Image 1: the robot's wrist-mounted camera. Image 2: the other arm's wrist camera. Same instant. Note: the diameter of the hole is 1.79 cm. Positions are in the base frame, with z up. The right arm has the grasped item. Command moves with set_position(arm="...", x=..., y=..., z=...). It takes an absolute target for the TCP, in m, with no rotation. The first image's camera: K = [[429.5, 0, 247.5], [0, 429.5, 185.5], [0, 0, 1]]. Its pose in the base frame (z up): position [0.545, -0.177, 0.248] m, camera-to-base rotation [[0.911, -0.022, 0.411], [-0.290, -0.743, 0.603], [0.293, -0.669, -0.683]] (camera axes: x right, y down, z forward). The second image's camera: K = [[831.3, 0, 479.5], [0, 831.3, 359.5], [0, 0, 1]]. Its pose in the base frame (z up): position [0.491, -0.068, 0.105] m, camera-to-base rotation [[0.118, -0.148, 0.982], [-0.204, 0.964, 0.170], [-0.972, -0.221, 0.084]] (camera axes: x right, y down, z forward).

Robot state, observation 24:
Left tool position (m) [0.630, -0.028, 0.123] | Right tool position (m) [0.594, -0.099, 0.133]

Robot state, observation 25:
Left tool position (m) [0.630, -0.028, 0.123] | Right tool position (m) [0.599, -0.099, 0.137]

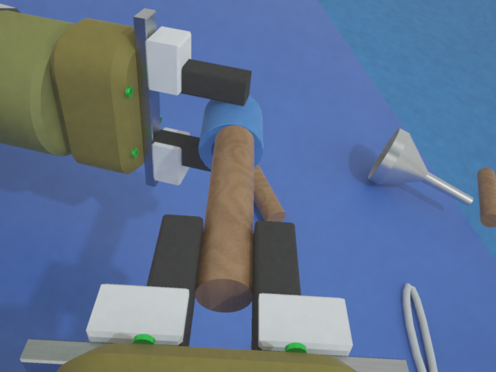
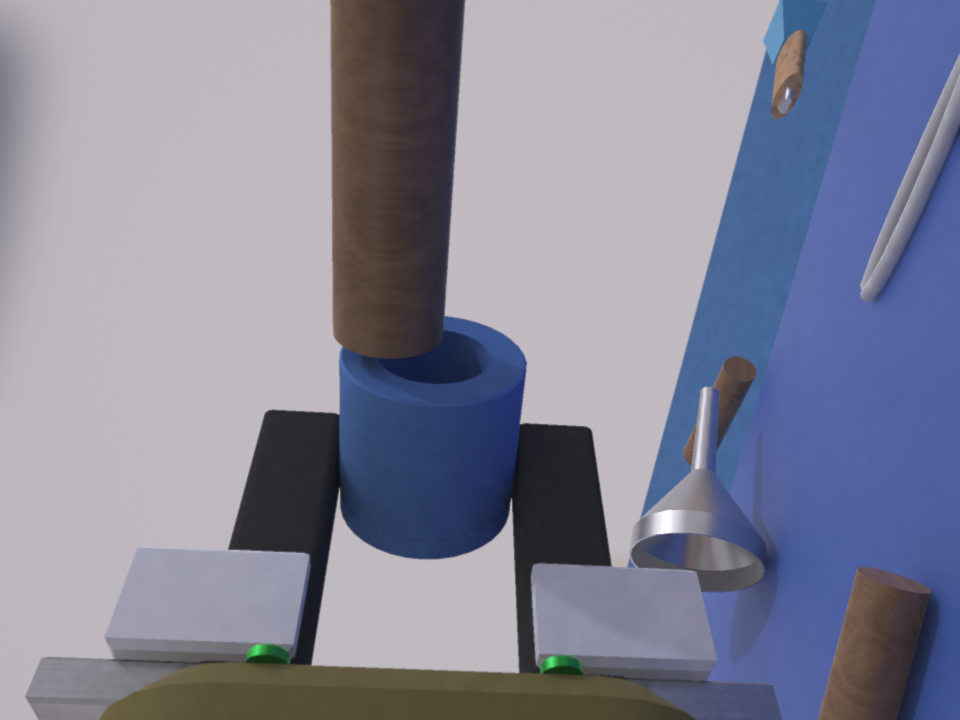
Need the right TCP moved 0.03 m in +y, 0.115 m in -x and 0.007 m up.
set_position(arm="right", x=0.484, y=-0.069, z=0.144)
